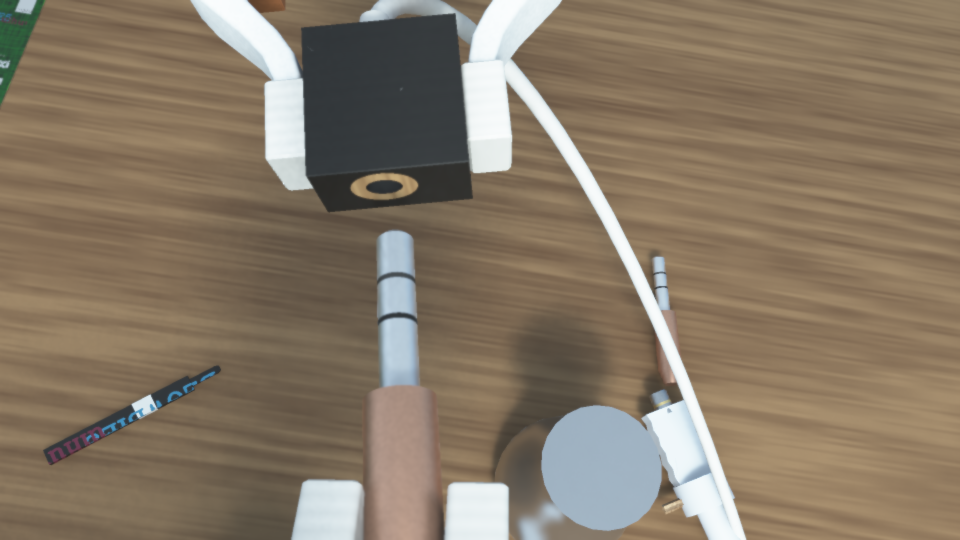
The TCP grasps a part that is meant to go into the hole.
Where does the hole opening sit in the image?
x=384, y=186
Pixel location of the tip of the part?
x=394, y=236
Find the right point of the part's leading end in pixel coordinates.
x=407, y=236
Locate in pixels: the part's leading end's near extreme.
x=394, y=229
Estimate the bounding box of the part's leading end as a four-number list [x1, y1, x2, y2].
[381, 229, 407, 243]
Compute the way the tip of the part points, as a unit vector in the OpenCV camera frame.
[-0.08, -0.85, 0.51]
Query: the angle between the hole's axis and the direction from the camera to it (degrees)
67.5
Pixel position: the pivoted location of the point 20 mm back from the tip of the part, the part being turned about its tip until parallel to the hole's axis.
x=401, y=350
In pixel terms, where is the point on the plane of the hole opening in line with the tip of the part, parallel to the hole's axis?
x=390, y=161
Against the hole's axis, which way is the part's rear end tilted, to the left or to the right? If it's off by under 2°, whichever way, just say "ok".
ok
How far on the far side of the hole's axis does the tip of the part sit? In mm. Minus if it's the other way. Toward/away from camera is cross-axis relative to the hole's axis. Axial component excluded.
-12
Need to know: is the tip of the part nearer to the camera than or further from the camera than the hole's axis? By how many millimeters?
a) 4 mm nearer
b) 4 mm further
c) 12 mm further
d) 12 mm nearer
d
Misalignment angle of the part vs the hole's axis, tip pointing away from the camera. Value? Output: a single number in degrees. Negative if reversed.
14.7
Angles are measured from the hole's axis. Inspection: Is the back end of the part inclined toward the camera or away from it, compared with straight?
The back end is inclined 14.7° toward the camera.
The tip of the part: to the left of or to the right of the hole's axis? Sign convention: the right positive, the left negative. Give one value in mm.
1
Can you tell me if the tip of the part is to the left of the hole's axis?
No
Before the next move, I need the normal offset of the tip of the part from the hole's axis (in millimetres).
12
